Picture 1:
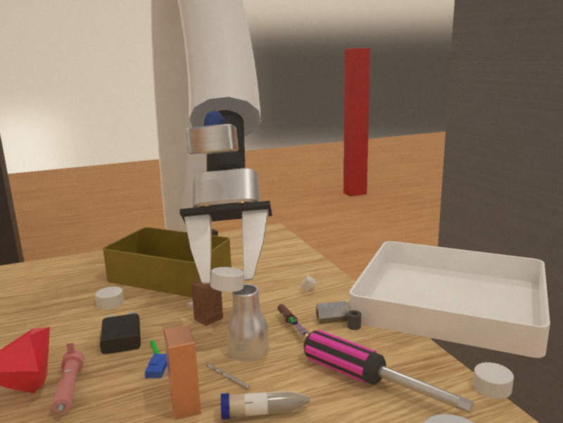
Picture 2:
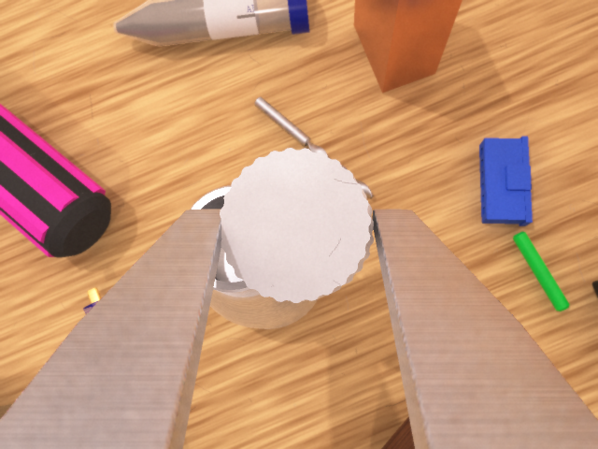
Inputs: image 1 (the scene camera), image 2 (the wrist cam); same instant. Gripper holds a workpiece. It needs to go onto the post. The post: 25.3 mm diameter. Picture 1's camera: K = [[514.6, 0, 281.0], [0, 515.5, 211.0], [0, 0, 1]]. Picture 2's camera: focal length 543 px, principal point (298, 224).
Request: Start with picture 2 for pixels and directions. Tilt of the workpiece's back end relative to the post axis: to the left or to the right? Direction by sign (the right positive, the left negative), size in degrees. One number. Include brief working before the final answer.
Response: Leading end at (305, 228)
10 mm back along its center line: (296, 226)
If it were straight, that would be at (302, 219)
The difference has a component of 5.6 px to the left
At about 4.9 px/mm, that's 5.6 / 4.9 = 1.1 mm
Its back end leans asin(1.1 / 10) = 6° that way, so its leading end points to the right
Final answer: -6
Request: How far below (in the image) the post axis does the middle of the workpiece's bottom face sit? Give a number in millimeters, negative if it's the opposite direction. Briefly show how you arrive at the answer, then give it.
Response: Leading end at (305, 228), post at (232, 237)
Gap along the axis ≈ 4.2 mm
Pushed straight on, it lands at (306, 232)
Its miss has a component of 3.9 px toward the top of the picture
Scale that way ≈ 4.28 px/mm
Offset = 3.9 / 4.28 = 0.9 mm
Final answer: -0.9
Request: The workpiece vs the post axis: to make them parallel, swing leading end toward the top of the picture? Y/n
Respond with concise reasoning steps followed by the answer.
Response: Leading end at (305, 228)
10 mm back along its center line: (296, 226)
If it were straight, that would be at (302, 219)
The difference has a component of 6.4 px toward the bottom of the picture
At about 4.81 px/mm, that's 6.4 / 4.81 = 1.3 mm
Its back end leans asin(1.3 / 10) = 7° that way, so its leading end points toward the top of the picture
Final answer: No
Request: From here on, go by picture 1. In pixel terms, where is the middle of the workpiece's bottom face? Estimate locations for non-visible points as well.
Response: (226, 286)
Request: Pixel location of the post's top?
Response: (245, 289)
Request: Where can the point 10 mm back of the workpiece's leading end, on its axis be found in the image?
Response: (227, 275)
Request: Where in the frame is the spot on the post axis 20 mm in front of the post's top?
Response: (244, 269)
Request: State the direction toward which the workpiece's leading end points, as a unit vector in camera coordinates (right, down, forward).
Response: [-0.09, 0.98, 0.16]
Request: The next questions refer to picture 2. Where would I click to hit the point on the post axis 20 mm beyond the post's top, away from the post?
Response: (212, 218)
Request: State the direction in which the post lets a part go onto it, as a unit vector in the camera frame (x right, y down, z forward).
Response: [0.07, 0.20, 0.98]
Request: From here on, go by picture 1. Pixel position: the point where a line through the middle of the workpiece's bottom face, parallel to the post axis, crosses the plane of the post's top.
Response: (227, 290)
